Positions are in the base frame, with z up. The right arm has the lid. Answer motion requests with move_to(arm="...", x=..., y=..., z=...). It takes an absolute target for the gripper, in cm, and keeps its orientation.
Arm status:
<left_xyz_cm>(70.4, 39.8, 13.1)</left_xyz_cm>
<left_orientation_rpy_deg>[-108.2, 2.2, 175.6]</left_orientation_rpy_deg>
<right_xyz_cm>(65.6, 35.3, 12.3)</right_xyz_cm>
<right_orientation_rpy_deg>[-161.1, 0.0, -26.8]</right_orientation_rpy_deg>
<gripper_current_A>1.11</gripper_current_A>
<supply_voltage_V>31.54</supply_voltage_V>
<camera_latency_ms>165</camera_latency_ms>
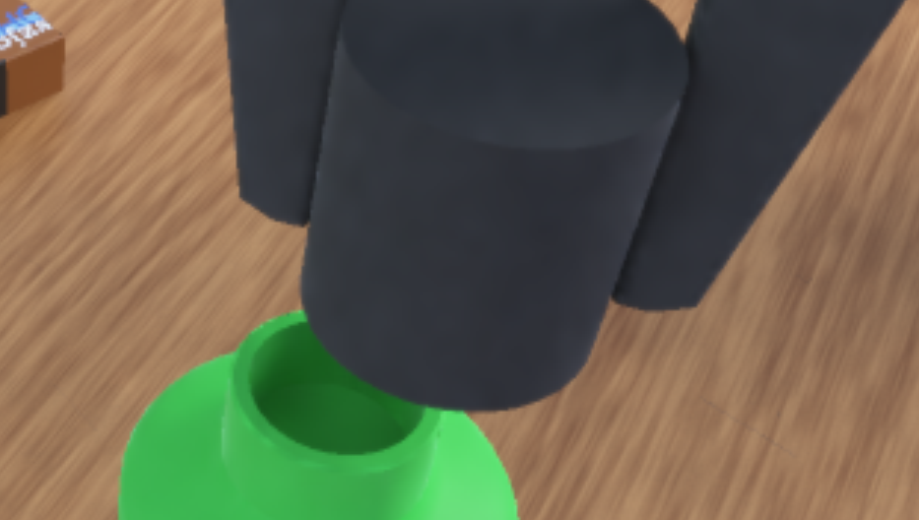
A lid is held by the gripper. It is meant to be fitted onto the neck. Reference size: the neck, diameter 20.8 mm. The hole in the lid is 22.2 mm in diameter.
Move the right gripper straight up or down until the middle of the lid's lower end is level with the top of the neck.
move_to(arm="right", x=65.6, y=35.3, z=11.2)
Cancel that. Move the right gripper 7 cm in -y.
move_to(arm="right", x=65.6, y=28.3, z=12.3)
